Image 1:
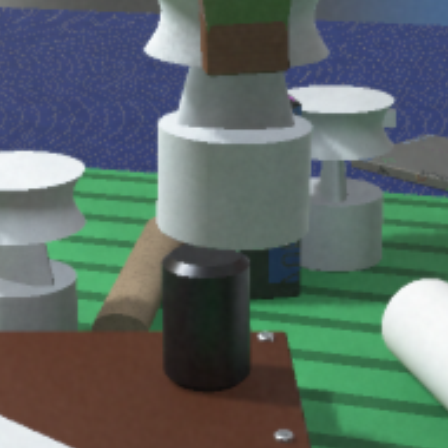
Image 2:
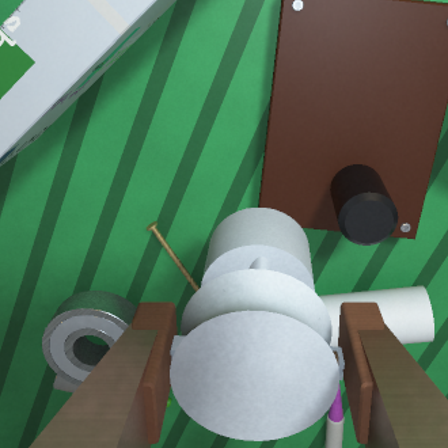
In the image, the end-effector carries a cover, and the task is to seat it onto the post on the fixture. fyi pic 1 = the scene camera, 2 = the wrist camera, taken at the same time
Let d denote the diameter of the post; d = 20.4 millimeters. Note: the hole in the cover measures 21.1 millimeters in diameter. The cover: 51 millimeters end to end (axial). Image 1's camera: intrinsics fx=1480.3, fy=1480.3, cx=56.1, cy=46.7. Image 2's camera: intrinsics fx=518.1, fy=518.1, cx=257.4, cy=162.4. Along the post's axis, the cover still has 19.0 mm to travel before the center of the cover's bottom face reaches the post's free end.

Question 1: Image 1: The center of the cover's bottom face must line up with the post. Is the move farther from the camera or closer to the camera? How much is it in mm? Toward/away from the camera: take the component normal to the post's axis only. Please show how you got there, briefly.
Image 1: leading end at (232, 226), post at (205, 254)
Image 2: leading end at (259, 251), post at (369, 222)
Let g be the gap along the axis, d the offset away from image 1's camera, and s the offset to the right in image 1
s ≈ 5.8 mm
In image 1 it looks 5.7 mm out along the axis: 0.94 g + 0.33 d = 5.7
In image 2 it looks -34.3 mm across the axis (right is positive): 0.86 d - 0.51 s = -34.3
Solving: g = 18.9 mm, d = -36.4 mm
=> 36.4 mm farther
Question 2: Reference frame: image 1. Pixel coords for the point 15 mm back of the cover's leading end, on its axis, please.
(234, 154)
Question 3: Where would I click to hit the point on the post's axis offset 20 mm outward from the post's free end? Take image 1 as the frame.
(205, 170)
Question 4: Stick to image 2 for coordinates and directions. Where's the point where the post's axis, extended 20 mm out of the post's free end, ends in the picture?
(380, 252)
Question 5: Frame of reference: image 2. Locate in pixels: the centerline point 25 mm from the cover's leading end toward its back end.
(257, 302)
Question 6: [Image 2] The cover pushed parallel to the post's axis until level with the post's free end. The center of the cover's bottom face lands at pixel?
(260, 222)
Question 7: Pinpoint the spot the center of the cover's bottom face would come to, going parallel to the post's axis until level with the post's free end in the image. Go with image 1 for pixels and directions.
(232, 313)
